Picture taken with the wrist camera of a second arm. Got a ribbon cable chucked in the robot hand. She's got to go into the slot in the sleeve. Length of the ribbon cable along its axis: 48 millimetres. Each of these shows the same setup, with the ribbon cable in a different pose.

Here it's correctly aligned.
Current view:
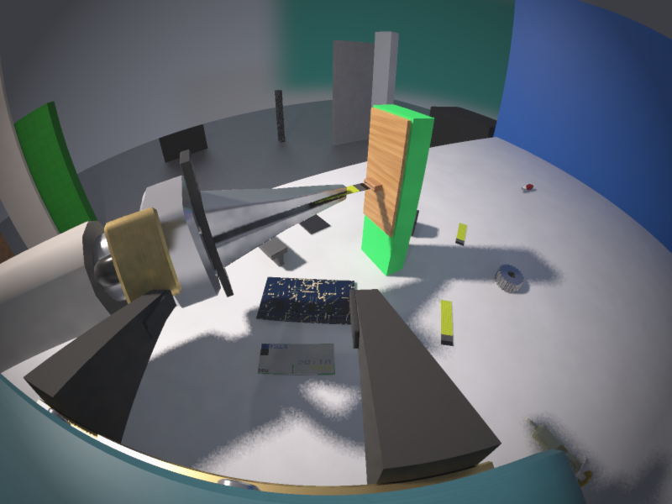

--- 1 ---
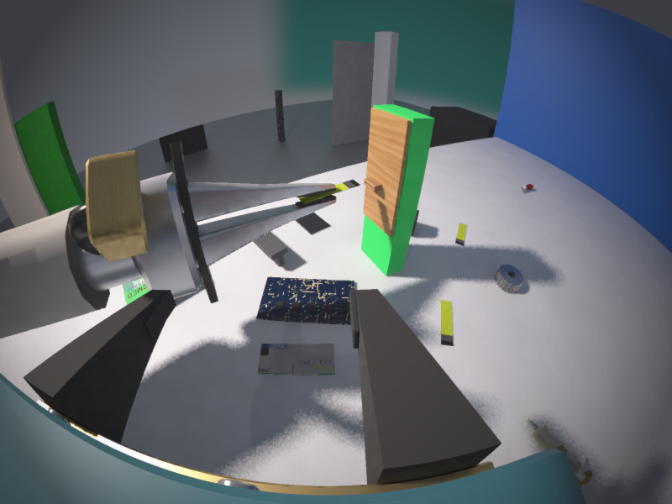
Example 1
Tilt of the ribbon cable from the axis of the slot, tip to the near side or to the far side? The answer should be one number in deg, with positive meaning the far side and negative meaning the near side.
-2
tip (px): [356, 182]
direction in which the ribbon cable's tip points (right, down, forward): [0.87, -0.38, 0.31]

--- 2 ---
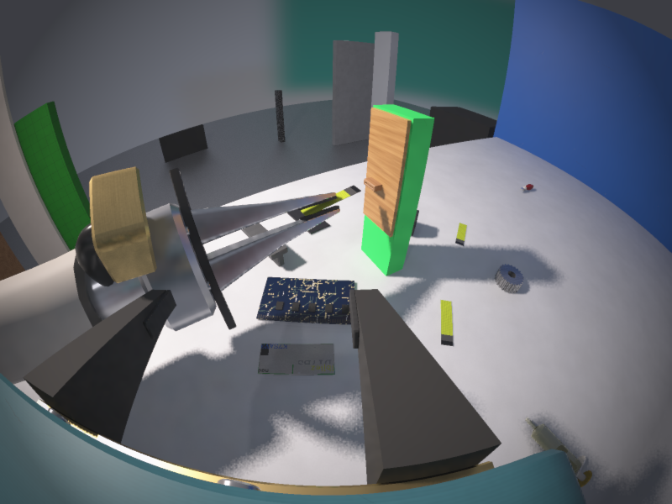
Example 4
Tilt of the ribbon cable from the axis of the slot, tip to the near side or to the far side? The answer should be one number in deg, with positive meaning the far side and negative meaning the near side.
-6
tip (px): [357, 187]
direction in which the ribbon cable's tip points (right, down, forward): [0.86, -0.47, 0.22]

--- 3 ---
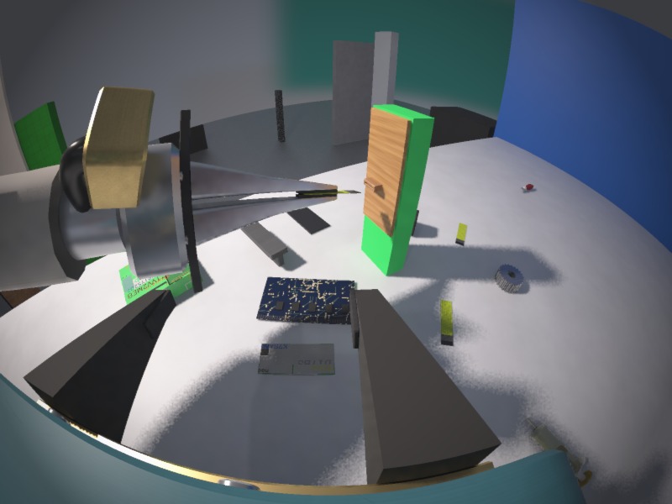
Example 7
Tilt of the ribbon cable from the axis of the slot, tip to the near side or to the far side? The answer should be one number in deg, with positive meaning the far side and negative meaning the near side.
7
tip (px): [357, 191]
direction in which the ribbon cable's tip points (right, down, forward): [0.85, -0.15, 0.50]

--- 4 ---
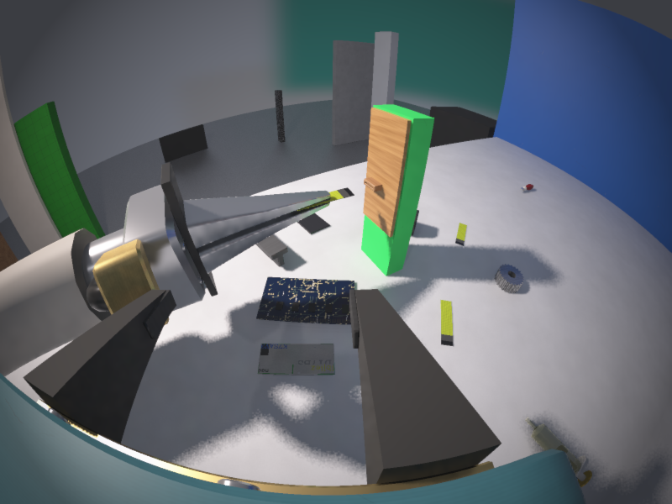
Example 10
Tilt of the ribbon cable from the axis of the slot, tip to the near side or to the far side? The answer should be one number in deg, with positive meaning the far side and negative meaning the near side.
0
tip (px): [351, 191]
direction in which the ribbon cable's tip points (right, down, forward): [0.88, -0.32, 0.36]
